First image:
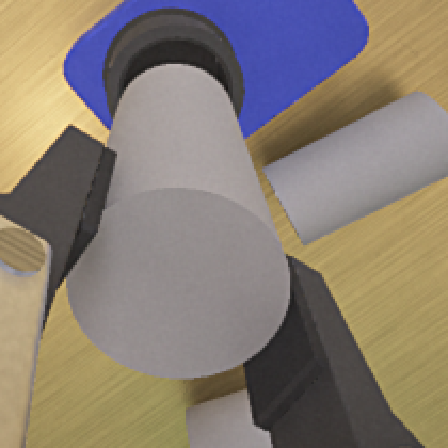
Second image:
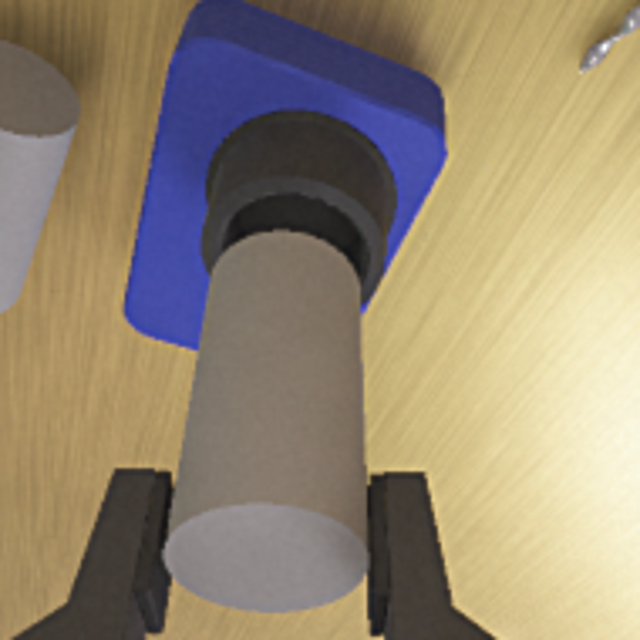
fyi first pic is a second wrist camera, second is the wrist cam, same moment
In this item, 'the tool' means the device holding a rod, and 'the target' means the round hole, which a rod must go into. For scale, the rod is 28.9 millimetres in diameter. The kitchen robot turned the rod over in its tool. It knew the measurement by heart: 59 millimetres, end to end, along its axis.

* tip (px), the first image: (174, 120)
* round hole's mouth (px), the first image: (175, 93)
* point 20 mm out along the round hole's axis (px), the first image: (183, 118)
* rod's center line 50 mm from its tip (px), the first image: (176, 244)
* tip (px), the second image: (285, 295)
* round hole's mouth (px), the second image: (293, 258)
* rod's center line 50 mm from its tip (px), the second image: (270, 510)
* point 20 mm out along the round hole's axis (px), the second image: (283, 326)
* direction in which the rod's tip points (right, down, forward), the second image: [0.00, -0.76, 0.65]
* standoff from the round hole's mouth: 15 mm
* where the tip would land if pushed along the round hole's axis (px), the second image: (292, 246)
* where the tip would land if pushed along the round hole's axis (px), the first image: (170, 102)
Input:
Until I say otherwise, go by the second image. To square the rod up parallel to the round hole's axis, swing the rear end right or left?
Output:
left
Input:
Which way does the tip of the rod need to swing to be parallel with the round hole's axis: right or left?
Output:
right
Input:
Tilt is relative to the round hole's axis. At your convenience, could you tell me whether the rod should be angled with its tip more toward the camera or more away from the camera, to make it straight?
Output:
Toward
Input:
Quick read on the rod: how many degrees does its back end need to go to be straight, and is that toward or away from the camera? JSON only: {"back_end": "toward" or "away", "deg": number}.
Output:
{"back_end": "away", "deg": 4}
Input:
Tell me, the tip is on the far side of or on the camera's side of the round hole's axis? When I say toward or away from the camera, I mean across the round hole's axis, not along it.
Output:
camera's side
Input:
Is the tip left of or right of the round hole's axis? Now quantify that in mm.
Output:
left, 1 mm
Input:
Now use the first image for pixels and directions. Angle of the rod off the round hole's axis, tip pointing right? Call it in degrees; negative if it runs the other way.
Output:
+5
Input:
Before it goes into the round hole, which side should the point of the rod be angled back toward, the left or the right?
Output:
It should be angled back toward the left.
